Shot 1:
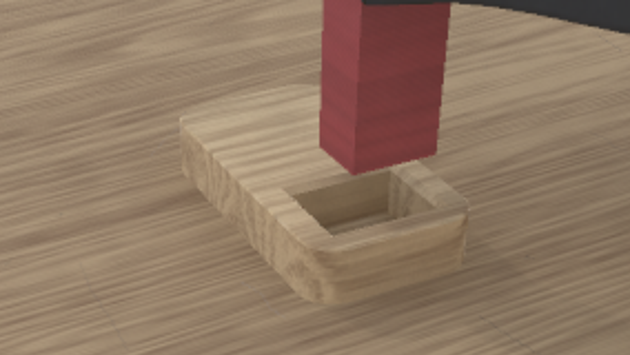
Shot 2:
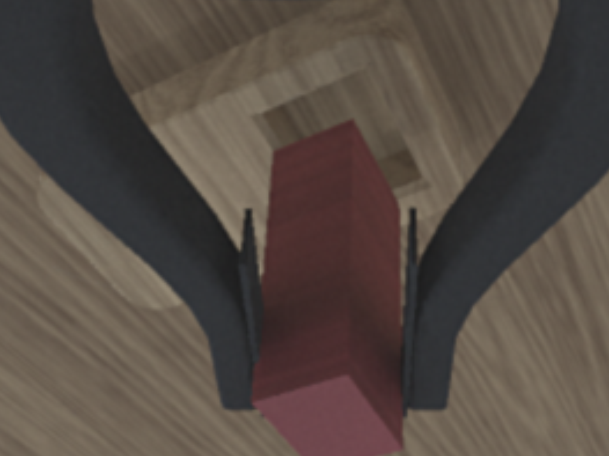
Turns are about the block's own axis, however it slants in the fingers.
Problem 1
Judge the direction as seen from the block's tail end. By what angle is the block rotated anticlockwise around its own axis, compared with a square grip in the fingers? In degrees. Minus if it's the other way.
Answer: 25

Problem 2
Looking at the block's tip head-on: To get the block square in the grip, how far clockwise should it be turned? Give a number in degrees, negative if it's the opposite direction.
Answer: -25
